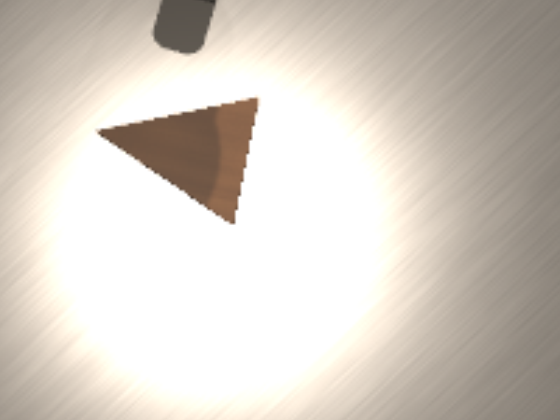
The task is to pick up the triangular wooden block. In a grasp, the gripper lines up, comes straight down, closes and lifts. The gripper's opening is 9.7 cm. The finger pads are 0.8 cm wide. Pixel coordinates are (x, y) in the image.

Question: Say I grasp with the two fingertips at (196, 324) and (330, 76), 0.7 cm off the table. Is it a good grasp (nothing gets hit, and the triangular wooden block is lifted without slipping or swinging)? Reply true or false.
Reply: false
